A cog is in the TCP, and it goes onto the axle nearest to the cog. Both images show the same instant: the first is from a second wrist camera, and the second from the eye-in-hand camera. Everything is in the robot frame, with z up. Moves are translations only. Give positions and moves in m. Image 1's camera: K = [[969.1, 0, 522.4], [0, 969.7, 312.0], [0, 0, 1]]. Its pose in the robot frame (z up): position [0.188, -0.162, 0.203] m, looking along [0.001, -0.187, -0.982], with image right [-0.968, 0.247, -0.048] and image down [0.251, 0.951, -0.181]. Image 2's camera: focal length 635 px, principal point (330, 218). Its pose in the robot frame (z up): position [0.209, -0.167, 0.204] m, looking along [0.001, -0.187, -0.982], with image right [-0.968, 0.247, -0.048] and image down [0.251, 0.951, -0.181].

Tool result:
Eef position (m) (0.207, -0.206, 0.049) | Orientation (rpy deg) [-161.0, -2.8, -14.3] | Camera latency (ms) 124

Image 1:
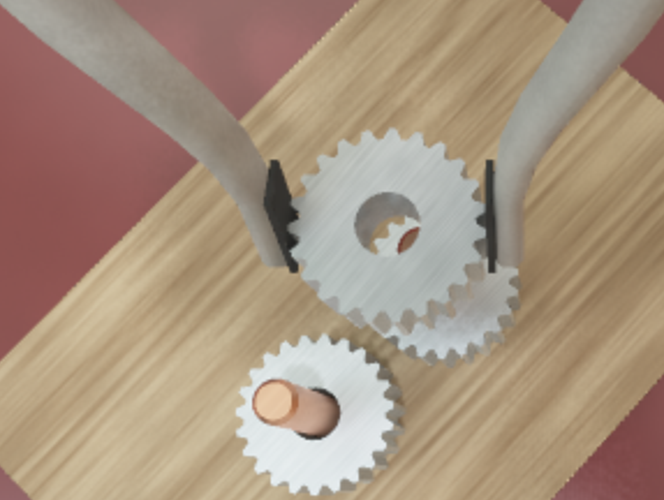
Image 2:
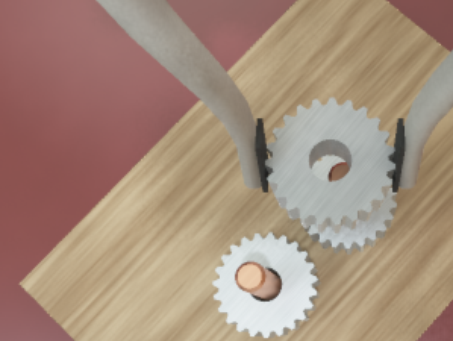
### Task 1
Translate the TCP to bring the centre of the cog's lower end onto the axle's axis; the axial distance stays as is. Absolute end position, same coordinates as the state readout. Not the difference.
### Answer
(0.204, -0.205, 0.049)
